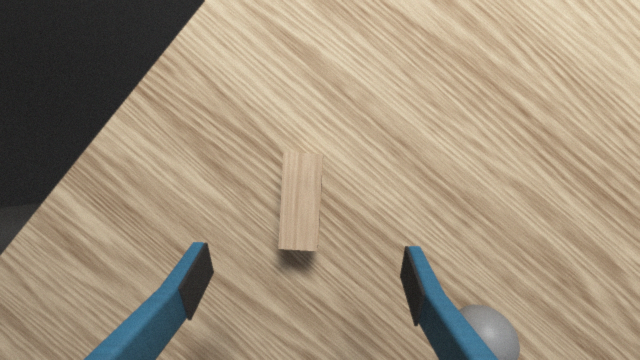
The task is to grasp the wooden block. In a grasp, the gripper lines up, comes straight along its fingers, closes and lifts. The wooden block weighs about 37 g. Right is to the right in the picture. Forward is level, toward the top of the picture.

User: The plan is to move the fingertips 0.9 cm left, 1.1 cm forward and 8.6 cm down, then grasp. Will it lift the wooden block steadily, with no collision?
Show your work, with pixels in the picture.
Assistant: Open fingertips: [243, 211] and [363, 213]
Their height above the table: 1.2 cm
Way in: clear.
The fingers overlap it by 2.4 cm from their tips.
Width at the pads: 2.9 cm
Once gripped, the pads press on it head-on.
Weight: about 37 g
Center of mass: [302, 199]
The pads can hold that.
Answer: Yes.
